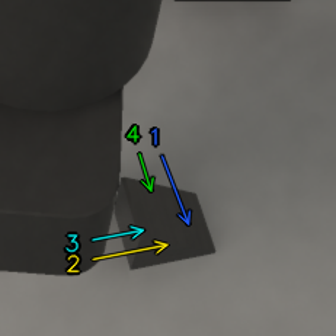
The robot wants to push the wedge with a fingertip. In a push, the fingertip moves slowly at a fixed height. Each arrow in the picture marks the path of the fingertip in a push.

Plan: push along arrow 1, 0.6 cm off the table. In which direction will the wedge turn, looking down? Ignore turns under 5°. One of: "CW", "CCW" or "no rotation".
CW
